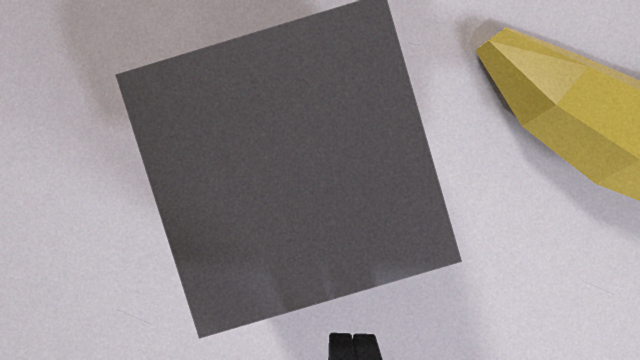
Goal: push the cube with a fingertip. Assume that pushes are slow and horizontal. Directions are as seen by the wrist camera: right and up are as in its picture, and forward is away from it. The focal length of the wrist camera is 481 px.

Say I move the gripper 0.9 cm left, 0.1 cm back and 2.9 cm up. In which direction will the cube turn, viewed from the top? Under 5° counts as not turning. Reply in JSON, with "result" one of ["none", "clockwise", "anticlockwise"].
{"result": "none"}

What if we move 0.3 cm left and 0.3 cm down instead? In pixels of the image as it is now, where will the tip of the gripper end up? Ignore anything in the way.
(339, 357)

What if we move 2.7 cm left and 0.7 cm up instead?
(251, 322)

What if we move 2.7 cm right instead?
(452, 347)

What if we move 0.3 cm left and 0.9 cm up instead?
(342, 315)
